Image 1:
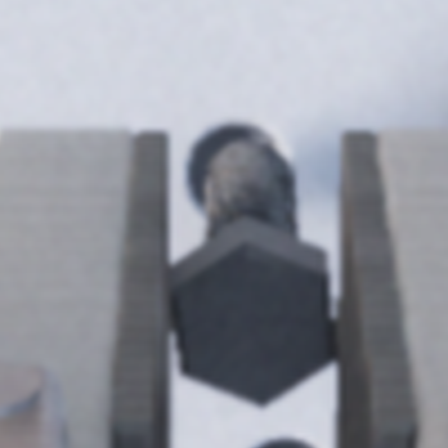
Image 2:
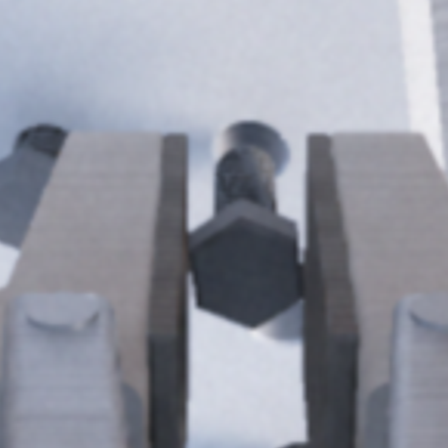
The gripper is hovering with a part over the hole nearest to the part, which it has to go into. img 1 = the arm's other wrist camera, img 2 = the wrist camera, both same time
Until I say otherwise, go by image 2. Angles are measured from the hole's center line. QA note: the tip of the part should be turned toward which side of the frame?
Right
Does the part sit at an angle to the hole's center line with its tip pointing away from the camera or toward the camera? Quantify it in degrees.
17 deg away
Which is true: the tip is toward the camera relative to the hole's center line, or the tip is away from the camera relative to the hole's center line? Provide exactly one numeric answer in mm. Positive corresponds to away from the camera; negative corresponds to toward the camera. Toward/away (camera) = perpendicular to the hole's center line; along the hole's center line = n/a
0.0
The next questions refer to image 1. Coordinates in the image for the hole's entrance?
(239, 174)
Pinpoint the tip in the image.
(250, 180)
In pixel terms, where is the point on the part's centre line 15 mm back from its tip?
(252, 272)
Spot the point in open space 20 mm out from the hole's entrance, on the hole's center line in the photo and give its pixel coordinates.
(298, 207)
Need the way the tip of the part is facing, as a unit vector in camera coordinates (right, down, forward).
[0.00, -0.42, 0.91]
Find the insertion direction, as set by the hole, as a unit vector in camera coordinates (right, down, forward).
[-0.17, -0.15, 0.97]
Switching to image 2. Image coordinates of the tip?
(244, 172)
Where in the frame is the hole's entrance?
(251, 151)
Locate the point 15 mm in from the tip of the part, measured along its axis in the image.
(246, 236)
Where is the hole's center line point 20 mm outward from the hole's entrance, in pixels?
(215, 285)
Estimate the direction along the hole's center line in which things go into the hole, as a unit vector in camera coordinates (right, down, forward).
[0.17, -0.64, 0.75]
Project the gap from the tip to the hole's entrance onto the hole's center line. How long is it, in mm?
3.5 mm
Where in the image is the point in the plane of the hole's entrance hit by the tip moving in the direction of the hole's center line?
(250, 151)
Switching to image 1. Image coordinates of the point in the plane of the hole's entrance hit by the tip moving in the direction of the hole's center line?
(241, 174)
